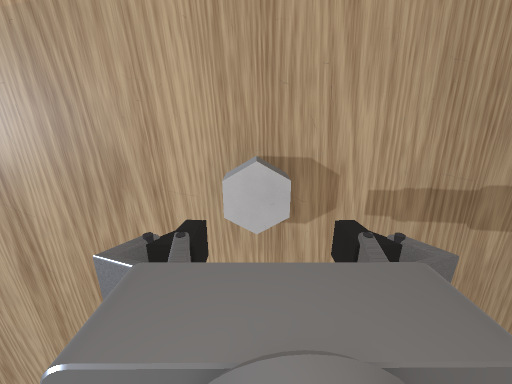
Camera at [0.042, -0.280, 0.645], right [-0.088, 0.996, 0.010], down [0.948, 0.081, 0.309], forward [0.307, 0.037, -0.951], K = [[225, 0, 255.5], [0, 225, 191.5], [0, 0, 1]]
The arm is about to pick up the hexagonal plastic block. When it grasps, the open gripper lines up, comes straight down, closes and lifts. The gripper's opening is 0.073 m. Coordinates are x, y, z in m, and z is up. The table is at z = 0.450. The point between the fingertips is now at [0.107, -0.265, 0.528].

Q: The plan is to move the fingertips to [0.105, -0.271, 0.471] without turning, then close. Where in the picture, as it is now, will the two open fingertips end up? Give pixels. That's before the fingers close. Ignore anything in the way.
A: [213, 199] and [302, 199]

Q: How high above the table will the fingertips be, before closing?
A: 0.021 m

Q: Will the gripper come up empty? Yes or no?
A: No
